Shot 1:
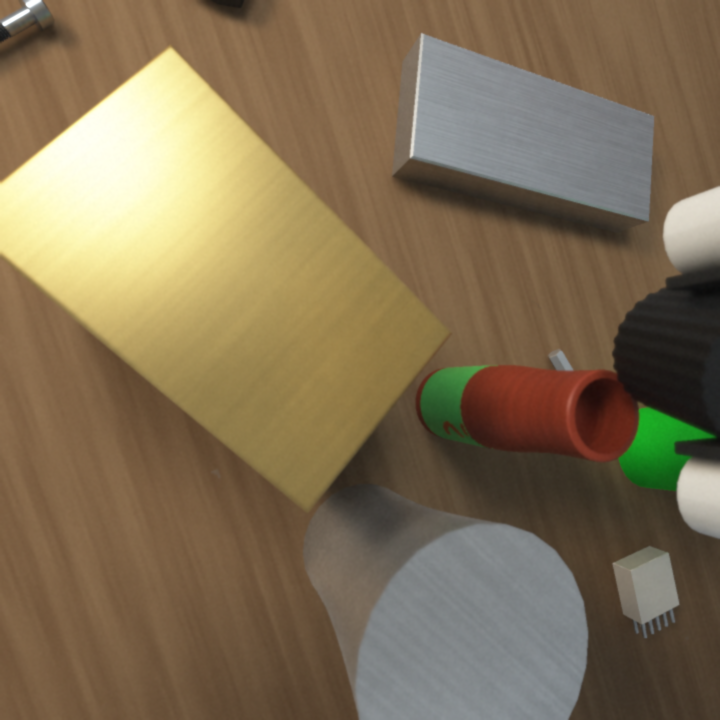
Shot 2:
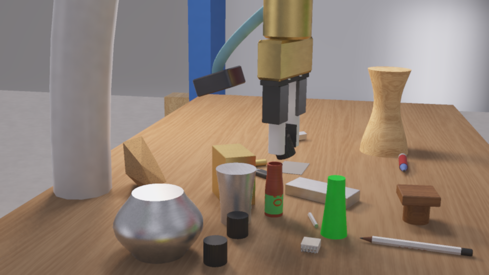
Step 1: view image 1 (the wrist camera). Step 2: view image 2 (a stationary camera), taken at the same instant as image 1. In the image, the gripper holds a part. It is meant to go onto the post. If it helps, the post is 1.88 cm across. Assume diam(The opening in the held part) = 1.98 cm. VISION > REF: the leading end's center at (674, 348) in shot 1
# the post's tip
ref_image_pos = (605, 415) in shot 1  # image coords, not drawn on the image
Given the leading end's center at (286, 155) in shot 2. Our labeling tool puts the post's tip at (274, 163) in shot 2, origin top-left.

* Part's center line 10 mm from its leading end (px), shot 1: (712, 357)
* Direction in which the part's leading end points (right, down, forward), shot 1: [-0.04, -0.17, 0.98]
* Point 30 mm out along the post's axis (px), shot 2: (275, 139)
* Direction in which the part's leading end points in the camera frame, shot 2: [0.34, 0.90, 0.28]
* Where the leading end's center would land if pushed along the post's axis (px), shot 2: (286, 161)
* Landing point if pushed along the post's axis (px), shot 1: (637, 351)

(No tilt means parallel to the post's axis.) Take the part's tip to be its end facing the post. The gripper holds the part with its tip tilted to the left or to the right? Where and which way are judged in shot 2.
The tip is tilted to the right.

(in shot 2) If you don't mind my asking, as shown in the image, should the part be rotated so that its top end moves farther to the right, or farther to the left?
Its top end should move 20° farther to the right.

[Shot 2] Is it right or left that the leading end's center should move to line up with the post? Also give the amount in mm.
13.7 mm left

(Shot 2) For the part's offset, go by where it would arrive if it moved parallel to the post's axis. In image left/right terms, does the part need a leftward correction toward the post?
Yes

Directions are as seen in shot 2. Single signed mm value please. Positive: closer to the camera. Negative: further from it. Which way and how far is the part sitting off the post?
-8.1

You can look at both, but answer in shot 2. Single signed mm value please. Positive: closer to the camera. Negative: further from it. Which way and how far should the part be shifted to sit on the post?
8.1

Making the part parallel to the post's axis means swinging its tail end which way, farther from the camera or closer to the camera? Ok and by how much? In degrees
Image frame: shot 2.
5° farther

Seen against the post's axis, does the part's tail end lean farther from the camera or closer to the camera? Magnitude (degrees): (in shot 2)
5° closer

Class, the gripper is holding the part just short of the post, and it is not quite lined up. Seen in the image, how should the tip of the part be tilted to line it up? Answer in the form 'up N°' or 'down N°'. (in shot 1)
down 13°
